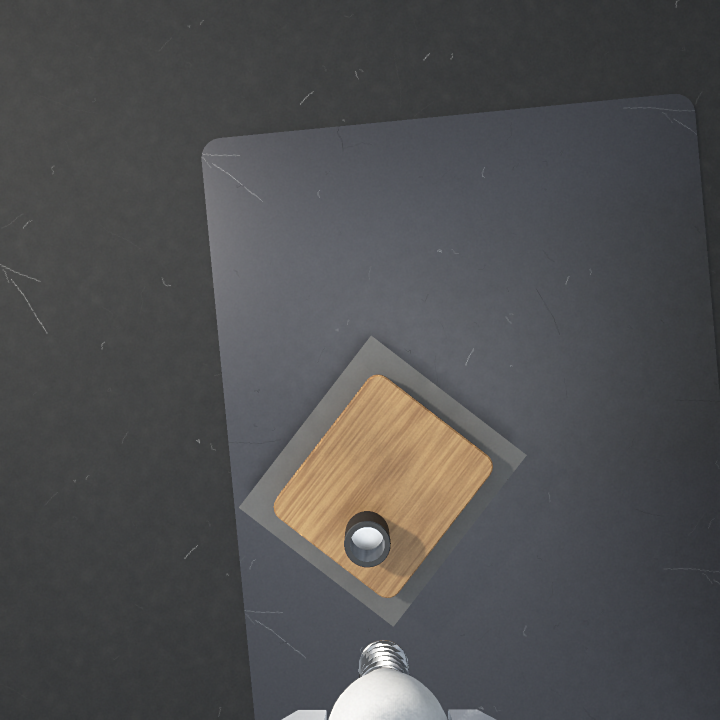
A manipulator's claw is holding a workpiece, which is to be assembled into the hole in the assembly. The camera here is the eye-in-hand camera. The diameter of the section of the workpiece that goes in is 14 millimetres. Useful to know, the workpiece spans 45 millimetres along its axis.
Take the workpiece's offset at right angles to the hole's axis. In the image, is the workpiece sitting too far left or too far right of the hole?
Right
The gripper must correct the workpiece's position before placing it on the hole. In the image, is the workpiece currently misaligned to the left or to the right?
To the right
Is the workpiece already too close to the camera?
No
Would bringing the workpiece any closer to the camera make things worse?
No
